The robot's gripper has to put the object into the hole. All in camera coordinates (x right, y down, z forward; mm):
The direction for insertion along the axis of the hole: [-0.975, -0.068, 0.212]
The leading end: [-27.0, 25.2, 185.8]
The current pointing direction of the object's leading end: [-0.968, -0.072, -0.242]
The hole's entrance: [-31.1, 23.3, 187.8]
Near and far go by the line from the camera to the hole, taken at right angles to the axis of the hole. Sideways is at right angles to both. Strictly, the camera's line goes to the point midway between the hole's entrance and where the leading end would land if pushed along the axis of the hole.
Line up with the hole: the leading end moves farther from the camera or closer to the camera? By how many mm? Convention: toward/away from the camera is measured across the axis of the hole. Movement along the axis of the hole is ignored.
Farther, 0.9 mm

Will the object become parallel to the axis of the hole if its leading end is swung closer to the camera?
No

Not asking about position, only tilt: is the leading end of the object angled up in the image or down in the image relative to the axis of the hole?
Down

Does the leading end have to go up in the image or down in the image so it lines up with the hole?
Up
